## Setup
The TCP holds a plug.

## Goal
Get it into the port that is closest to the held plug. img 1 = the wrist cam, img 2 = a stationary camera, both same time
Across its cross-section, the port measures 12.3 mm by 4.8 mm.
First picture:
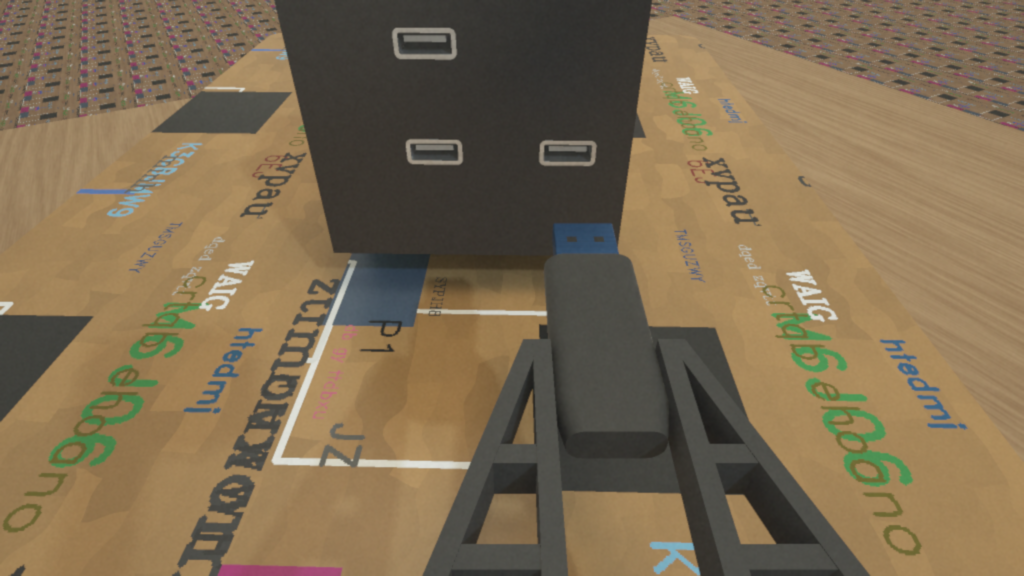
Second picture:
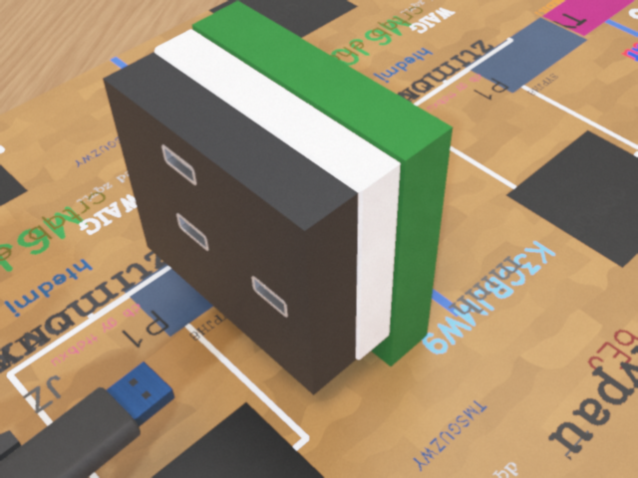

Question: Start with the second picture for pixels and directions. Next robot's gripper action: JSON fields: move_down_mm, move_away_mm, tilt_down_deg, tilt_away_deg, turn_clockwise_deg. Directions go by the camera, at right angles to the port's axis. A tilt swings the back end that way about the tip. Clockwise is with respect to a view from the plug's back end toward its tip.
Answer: {"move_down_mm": -0.2, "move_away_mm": 1.1, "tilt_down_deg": -2, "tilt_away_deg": 0, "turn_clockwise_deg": 0}
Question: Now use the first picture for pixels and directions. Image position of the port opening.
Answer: [567, 153]
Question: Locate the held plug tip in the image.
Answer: [581, 232]
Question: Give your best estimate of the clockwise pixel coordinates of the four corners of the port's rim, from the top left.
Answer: [544, 144], [592, 144], [590, 162], [543, 161]
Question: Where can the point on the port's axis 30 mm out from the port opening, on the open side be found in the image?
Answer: [575, 215]
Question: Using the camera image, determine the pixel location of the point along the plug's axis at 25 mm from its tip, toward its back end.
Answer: [595, 314]
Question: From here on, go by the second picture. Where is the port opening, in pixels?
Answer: [269, 296]
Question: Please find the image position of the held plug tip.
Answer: [159, 379]
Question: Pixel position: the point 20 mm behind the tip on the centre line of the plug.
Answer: [94, 430]
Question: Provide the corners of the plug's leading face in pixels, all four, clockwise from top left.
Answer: [143, 360], [172, 388], [175, 398], [146, 370]
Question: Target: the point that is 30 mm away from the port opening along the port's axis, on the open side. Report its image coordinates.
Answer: [182, 360]
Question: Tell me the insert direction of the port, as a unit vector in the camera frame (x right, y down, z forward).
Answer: [0.72, -0.52, 0.45]
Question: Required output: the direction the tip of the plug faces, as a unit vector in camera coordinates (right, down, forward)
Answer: [0.71, -0.55, 0.45]
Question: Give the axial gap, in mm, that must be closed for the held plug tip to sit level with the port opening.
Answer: 37.8 mm
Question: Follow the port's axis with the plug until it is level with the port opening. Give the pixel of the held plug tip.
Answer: [271, 296]
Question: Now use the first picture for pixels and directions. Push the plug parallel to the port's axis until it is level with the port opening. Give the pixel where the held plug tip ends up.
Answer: [570, 150]
